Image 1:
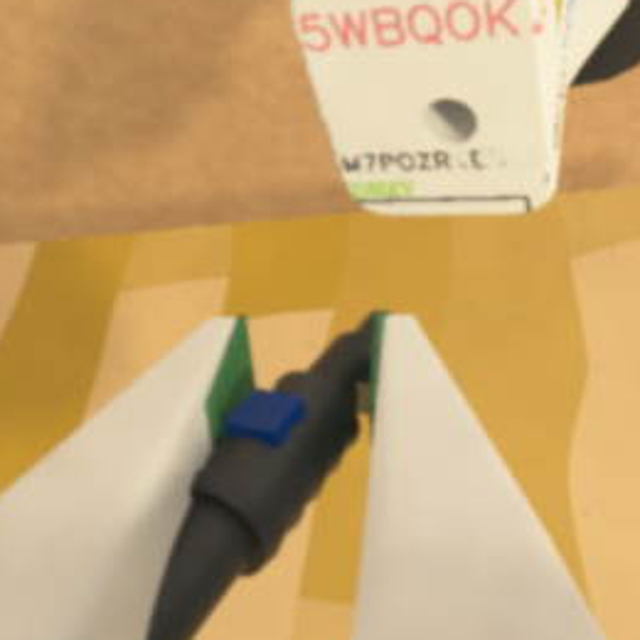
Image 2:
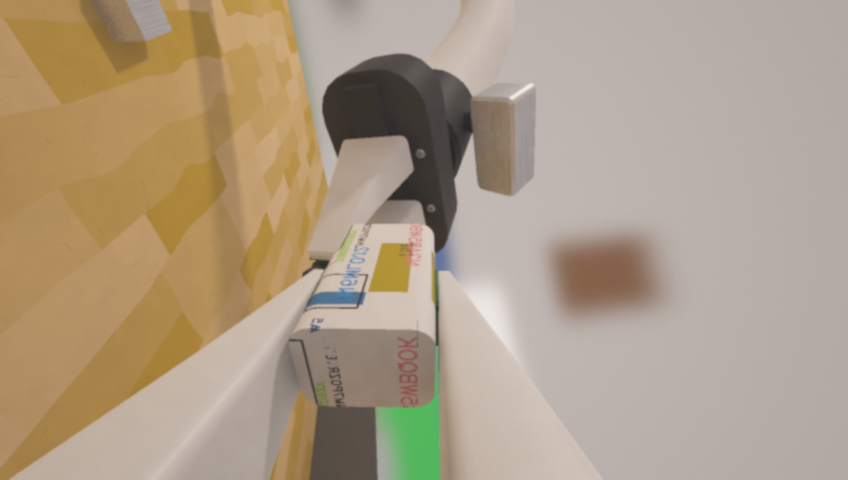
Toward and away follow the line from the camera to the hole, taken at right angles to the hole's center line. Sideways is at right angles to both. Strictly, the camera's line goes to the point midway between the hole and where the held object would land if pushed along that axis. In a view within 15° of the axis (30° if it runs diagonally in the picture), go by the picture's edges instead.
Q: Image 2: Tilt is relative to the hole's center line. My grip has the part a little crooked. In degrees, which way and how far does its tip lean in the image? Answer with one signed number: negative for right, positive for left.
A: 19°
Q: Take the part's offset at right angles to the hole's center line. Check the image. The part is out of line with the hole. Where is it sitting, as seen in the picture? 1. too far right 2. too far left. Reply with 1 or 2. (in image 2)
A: 2
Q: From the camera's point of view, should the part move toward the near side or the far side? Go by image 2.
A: Toward the near side.
